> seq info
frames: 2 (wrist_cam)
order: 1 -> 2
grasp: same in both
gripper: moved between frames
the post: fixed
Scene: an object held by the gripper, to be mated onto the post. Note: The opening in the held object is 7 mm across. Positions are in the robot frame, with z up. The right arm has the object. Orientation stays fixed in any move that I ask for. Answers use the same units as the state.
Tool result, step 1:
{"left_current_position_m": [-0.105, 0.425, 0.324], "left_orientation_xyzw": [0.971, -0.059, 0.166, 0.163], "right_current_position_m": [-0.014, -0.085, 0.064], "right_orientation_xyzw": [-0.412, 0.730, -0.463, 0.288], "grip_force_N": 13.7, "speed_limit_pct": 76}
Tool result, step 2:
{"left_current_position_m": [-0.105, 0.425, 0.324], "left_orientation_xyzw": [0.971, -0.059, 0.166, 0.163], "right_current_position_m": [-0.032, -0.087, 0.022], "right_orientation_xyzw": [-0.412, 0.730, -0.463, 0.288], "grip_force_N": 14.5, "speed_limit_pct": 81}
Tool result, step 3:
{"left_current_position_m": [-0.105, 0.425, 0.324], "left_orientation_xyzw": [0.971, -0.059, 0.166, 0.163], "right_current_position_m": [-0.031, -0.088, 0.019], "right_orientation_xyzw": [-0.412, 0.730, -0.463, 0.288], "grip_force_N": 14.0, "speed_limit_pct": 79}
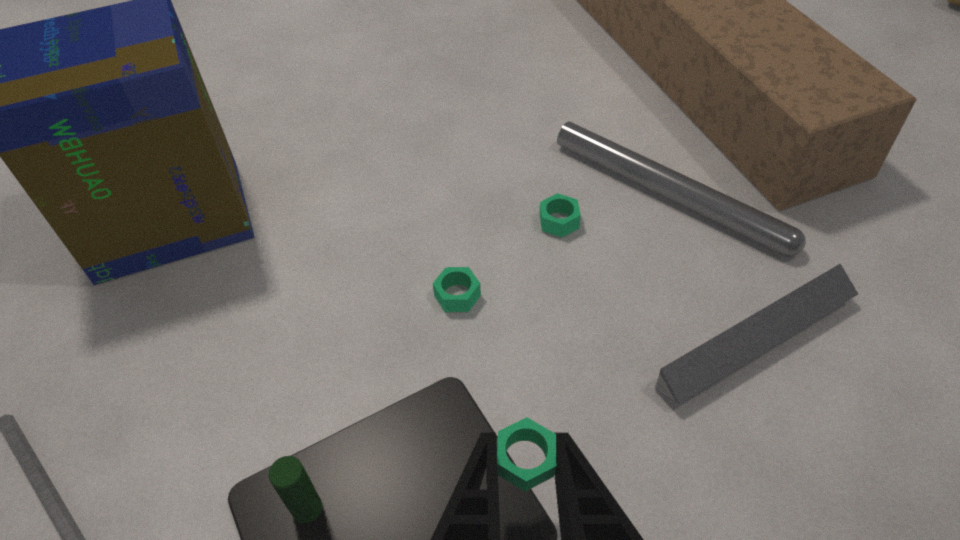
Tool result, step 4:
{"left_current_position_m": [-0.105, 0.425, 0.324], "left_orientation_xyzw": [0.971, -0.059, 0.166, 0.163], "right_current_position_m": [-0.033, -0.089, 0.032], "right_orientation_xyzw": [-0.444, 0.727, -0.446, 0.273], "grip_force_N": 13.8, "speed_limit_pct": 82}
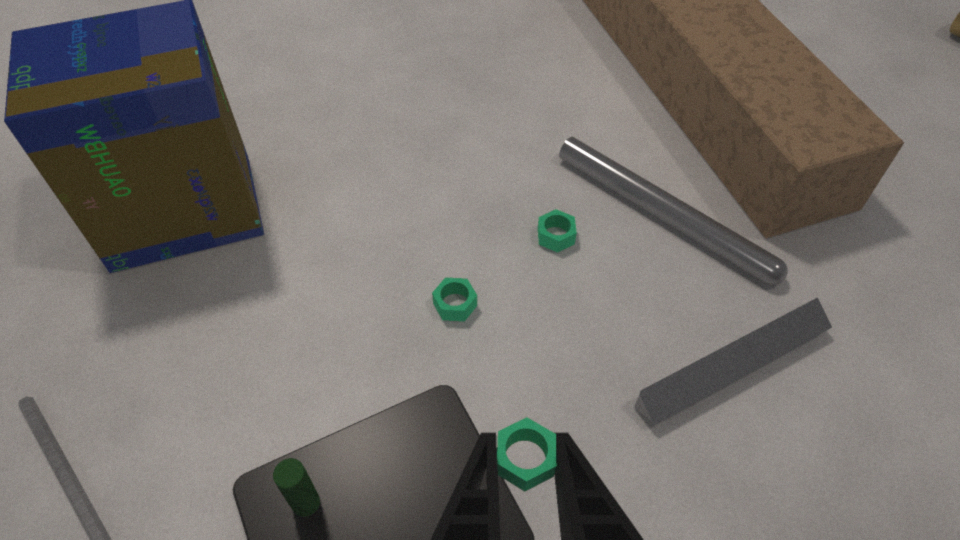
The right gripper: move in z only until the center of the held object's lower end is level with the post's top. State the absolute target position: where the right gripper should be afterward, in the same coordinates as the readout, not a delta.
[-0.033, -0.089, 0.019]
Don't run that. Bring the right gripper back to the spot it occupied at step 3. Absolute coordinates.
[-0.031, -0.088, 0.019]
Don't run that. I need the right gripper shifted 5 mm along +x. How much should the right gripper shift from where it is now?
[0.005, 0.000, 0.000]
